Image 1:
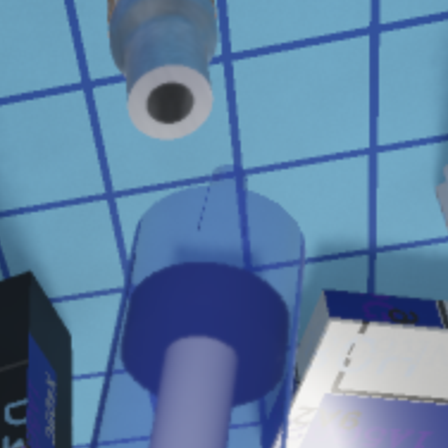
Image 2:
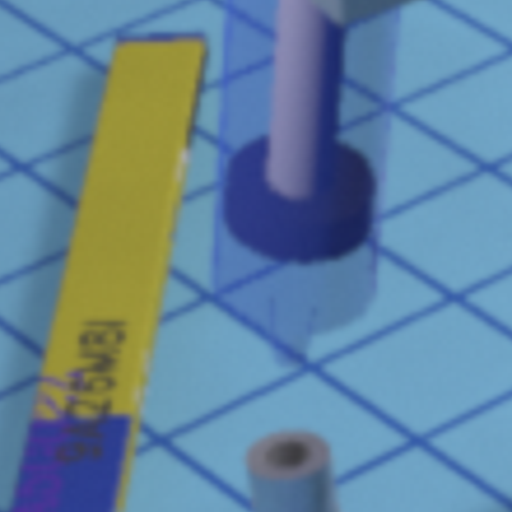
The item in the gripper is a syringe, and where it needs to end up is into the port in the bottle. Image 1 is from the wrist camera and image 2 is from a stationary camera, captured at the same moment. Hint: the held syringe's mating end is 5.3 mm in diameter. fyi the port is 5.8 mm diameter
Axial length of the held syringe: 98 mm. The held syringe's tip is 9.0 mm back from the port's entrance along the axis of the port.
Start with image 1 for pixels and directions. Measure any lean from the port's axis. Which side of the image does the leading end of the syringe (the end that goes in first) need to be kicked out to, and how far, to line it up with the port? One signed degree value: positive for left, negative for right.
12°
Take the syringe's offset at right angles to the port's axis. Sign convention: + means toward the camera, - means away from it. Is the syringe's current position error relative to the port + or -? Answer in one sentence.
The error is -.
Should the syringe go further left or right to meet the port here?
left
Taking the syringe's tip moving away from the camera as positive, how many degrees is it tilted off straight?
-4°
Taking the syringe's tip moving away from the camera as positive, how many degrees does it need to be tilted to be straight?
4°
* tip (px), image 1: (229, 177)
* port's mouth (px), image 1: (170, 103)
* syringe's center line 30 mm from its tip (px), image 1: (198, 375)
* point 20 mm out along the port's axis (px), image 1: (180, 207)
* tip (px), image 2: (289, 356)
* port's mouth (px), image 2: (287, 454)
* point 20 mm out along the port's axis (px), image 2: (266, 318)
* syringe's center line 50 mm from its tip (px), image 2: (311, 26)
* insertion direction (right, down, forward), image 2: [0.01, 0.81, 0.59]
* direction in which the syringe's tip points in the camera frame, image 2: [-0.18, 0.73, 0.65]
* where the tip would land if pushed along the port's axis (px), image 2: (298, 416)
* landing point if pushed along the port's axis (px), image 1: (222, 133)
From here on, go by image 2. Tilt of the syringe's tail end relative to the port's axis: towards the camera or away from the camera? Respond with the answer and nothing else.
towards
